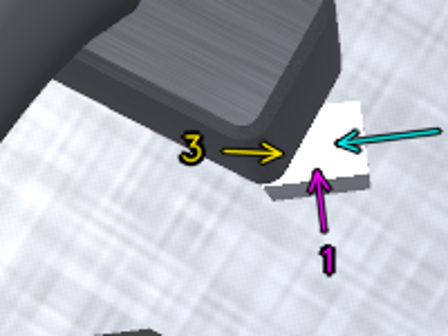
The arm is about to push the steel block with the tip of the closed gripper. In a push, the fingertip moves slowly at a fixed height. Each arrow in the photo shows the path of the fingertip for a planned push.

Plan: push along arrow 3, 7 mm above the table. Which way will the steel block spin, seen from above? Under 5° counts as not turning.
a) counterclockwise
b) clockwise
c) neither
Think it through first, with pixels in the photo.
The push goes from (223, 151) to (280, 153).
In the photo, it goes mostly right.
The center of mass is at (314, 152). Projected to the push's height, it's at (316, 157).
The push's line passes through the center of mass.
Pushing right, through the center of mass, slides it with almost no turn.
Answer: c
